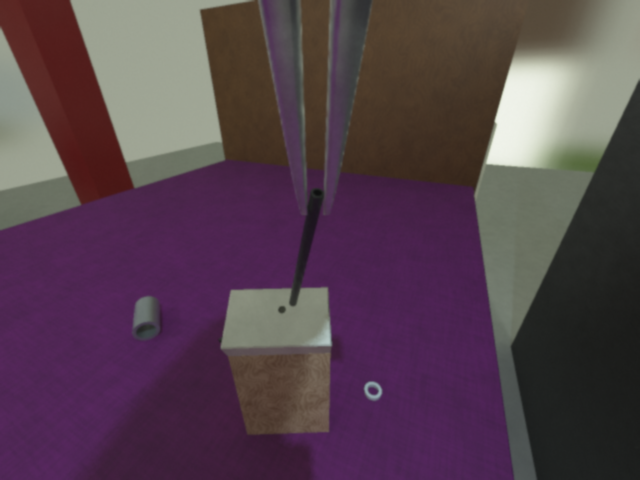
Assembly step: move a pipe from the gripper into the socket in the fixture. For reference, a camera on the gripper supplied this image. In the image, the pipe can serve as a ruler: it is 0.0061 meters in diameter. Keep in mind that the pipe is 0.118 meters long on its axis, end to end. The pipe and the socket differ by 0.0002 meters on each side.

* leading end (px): [292, 302]
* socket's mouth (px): [282, 309]
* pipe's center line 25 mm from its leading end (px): [296, 288]
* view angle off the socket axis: 22°
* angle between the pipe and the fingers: 9°
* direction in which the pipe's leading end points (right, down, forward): [-0.15, 0.59, 0.79]
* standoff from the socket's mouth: 15 mm
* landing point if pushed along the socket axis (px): [294, 310]
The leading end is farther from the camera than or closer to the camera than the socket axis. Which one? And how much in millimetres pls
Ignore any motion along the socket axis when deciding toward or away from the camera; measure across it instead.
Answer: 3 mm closer
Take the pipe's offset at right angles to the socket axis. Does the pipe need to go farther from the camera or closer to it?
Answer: Farther from the camera, by 3 mm.
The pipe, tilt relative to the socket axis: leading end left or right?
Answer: left
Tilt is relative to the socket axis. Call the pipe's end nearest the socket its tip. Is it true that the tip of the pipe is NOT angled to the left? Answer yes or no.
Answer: no
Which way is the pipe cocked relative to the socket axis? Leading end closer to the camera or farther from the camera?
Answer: farther
